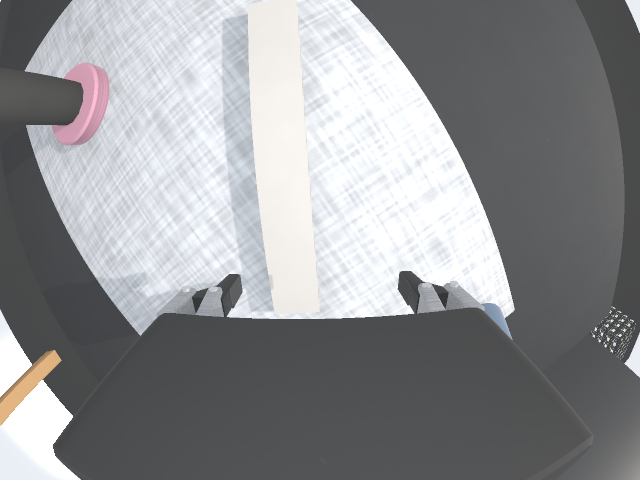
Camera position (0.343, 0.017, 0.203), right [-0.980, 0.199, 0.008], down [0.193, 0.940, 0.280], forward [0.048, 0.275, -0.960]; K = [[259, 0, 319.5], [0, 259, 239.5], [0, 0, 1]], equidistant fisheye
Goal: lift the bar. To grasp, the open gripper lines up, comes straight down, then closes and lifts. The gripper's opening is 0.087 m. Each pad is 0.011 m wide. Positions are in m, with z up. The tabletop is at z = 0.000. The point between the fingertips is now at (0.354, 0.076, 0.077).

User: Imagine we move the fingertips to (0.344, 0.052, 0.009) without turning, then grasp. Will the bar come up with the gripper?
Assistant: No.

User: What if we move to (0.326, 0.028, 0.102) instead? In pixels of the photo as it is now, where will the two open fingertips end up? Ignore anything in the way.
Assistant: (256, 188) and (462, 189)

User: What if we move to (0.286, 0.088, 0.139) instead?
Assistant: (395, 355) and (561, 319)

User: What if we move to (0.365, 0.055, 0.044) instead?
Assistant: (231, 234) and (364, 231)

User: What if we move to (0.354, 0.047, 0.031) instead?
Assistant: (248, 215) and (374, 213)
